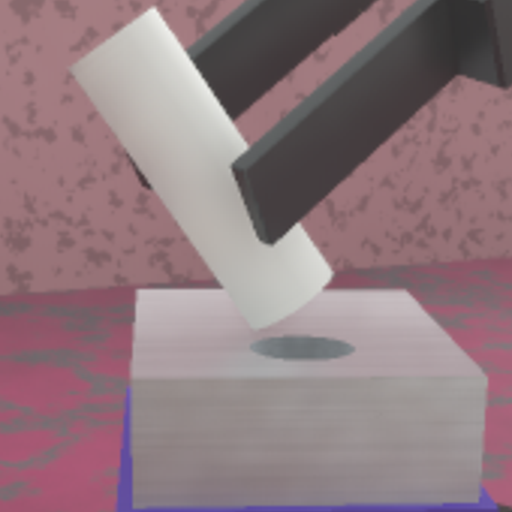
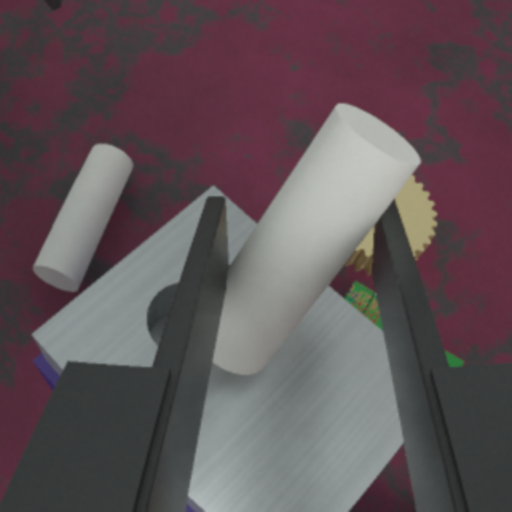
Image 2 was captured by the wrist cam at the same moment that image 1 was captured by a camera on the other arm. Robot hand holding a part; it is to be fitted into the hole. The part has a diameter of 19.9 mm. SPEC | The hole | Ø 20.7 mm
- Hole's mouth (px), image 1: (302, 347)
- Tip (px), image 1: (291, 299)
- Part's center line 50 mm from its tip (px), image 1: (145, 88)
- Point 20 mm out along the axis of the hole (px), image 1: (304, 245)
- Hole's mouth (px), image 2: (187, 319)
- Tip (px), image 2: (229, 341)
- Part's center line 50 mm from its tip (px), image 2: (347, 177)
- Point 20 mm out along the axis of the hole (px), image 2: (192, 289)
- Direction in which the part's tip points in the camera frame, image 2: [-0.52, 0.80, 0.30]
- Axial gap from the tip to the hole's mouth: 7.1 mm
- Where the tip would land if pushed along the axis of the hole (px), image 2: (226, 350)
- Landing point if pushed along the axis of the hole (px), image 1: (290, 333)
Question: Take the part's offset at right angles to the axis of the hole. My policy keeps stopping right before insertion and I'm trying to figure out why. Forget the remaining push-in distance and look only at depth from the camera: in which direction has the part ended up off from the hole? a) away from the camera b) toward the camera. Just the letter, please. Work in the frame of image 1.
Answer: a
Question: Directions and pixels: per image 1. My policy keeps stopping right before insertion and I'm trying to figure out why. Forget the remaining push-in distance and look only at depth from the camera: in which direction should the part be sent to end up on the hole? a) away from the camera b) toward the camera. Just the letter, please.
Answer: b
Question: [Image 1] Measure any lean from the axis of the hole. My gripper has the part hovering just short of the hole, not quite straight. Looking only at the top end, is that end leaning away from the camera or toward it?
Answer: Toward the camera.
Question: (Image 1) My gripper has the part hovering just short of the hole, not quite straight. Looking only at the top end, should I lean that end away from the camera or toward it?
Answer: Away from the camera.
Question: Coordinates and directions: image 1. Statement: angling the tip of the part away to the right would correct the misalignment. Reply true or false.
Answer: false
